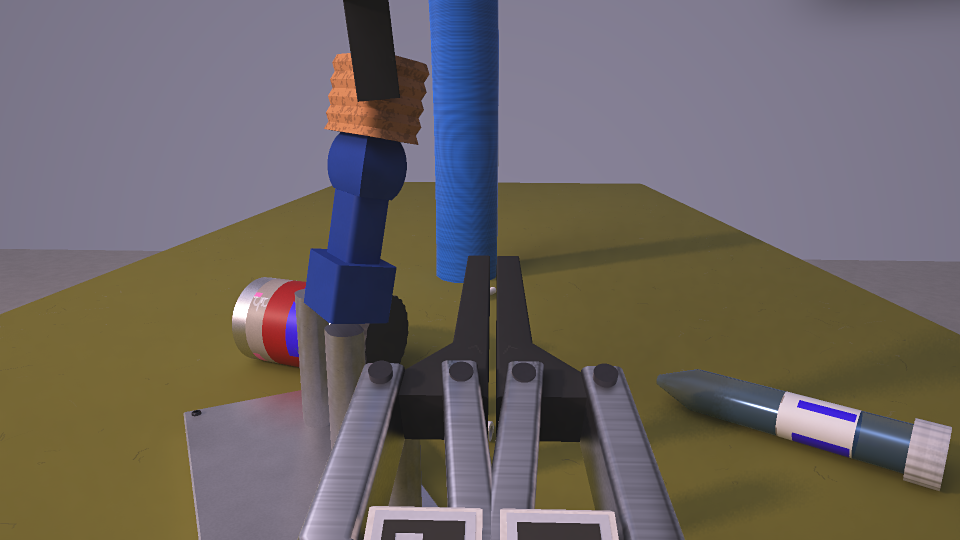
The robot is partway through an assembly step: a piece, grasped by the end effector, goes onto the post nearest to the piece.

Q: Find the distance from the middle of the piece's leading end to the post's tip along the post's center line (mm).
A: 5.2 mm

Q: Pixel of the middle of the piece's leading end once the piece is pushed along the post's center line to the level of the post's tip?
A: [345, 325]

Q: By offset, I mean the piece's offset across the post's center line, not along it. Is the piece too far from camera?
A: Yes

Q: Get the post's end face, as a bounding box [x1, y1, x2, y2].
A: [324, 321, 363, 337]

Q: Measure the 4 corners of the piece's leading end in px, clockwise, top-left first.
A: [302, 302], [358, 302], [389, 323], [329, 324]

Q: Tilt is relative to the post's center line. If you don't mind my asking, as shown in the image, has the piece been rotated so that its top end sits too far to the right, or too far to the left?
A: Its top end sits 10° too far to the right.

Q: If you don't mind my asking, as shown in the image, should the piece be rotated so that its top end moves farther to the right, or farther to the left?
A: Its top end should move 10° farther to the left.

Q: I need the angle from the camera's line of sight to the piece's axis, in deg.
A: 74°

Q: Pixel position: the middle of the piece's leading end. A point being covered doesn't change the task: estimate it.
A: [345, 312]

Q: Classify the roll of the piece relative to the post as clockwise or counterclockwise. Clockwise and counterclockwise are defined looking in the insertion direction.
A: counterclockwise

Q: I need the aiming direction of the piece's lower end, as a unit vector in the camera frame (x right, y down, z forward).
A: [-0.17, 0.97, 0.17]

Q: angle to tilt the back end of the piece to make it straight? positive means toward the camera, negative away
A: +2°

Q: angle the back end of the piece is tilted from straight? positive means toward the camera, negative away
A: -2°

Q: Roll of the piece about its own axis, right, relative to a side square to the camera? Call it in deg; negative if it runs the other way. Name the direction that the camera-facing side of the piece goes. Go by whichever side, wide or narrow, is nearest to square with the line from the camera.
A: 25

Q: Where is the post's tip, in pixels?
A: [344, 329]

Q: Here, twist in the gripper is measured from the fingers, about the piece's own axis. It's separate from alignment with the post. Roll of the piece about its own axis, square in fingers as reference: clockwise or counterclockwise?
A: counterclockwise
